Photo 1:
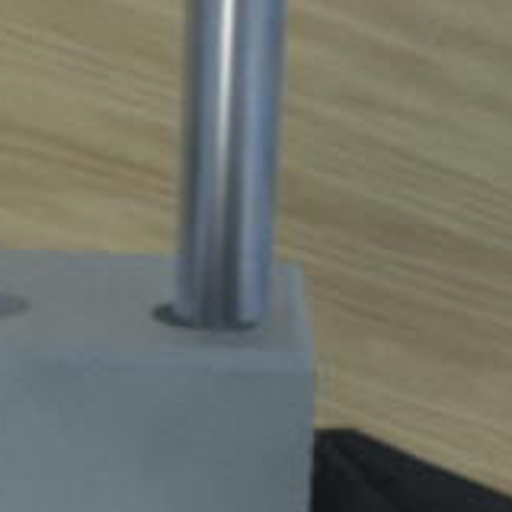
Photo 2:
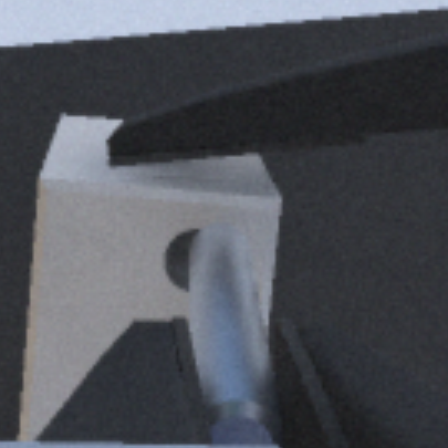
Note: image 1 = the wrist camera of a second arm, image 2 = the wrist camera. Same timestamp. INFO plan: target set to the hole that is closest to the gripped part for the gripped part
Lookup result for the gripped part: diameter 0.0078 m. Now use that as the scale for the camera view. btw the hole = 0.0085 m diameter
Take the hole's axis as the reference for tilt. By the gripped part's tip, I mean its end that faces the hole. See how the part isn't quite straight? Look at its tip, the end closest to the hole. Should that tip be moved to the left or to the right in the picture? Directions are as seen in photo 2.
Left

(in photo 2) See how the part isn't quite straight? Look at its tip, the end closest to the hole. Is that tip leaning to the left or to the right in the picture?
Right

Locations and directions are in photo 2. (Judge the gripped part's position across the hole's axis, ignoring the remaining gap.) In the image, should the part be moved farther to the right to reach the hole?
No

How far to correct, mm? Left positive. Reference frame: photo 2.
2.9 mm

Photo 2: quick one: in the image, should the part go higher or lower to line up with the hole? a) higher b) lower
b
